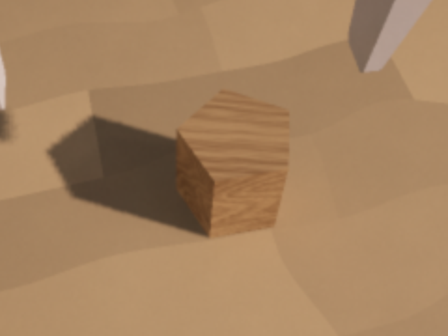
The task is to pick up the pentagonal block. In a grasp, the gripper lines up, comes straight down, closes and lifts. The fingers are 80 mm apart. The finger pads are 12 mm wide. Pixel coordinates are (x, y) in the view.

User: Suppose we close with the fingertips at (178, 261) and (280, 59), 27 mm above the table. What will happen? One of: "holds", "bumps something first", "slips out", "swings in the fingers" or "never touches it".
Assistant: holds
